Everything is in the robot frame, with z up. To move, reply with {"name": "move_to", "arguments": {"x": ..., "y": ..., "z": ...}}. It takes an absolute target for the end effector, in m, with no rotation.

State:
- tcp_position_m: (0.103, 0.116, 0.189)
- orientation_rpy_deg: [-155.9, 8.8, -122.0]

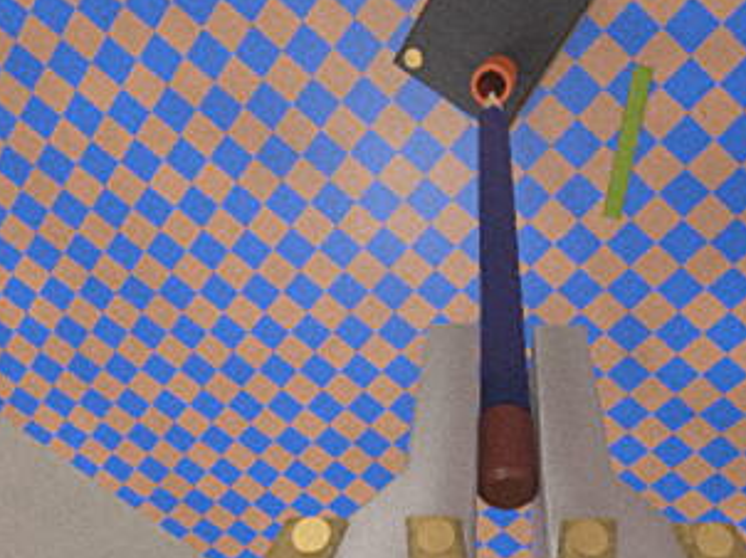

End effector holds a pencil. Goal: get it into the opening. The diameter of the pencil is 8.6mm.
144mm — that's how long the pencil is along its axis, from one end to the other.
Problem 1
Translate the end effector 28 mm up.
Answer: {"name": "move_to", "arguments": {"x": 0.103, "y": 0.116, "z": 0.217}}
